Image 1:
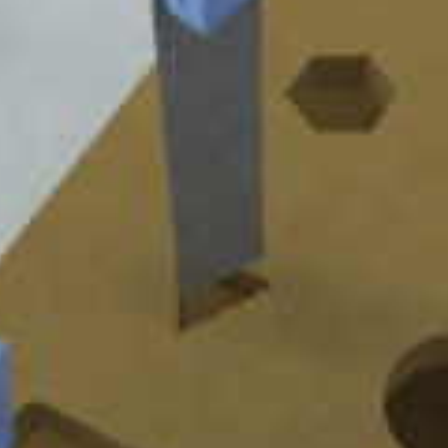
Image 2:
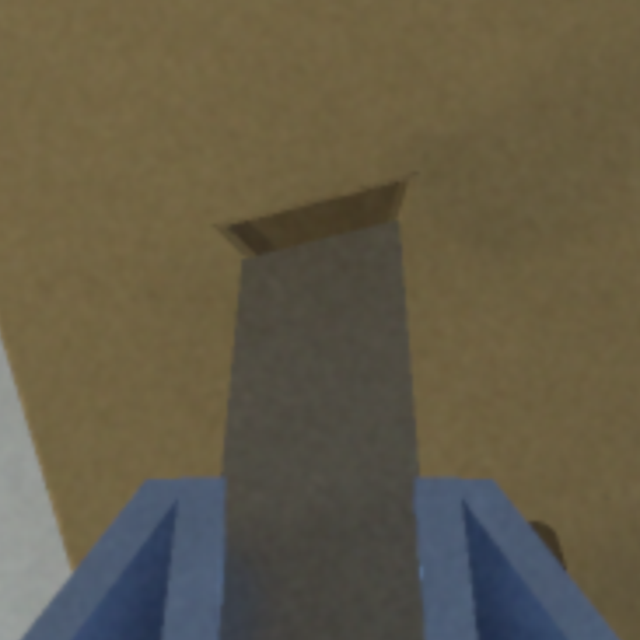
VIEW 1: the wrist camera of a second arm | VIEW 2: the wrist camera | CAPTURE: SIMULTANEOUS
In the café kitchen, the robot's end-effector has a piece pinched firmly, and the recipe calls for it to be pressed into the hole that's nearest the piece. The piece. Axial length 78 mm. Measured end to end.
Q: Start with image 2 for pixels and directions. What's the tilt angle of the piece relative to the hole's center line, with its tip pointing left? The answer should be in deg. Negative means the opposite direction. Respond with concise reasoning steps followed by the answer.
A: Tip at (332, 281)
50 mm back along its center line: (333, 589)
If it were straight, that would be at (335, 588)
The difference has a component of 2.4 px left
At about 21.38 px/mm, that's 2.4 / 21.38 = 0.1 mm
Its tail end leans asin(0.1 / 50) = 0° that way
So: 0
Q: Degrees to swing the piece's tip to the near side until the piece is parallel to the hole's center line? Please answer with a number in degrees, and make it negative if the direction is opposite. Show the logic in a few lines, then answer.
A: Tip at (332, 281)
50 mm back along its center line: (333, 589)
If it were straight, that would be at (335, 588)
The difference has a component of 0.7 px to the far side
At about 20.02 px/mm, that's 0.7 / 20.02 = 0.0 mm
Its tail end leans asin(0.0 / 50) = 0° that way
So: 0
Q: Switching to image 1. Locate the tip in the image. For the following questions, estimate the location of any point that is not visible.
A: (209, 261)
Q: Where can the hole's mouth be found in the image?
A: (211, 282)
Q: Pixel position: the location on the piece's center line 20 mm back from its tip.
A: (201, 147)
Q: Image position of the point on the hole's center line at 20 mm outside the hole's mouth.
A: (205, 175)
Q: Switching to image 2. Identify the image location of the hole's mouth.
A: (331, 255)
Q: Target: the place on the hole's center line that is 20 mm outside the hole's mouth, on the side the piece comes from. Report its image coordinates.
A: (331, 352)
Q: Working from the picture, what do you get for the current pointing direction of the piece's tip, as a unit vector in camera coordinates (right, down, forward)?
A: [0.00, -0.23, 0.97]
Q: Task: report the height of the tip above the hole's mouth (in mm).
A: 4.8
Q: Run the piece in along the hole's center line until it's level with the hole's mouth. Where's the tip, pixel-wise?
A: (332, 259)
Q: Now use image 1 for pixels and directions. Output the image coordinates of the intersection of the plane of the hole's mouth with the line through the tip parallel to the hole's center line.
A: (210, 284)
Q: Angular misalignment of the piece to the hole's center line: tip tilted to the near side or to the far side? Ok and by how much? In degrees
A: 0°
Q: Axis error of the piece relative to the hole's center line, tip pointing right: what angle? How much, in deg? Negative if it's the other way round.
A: 0
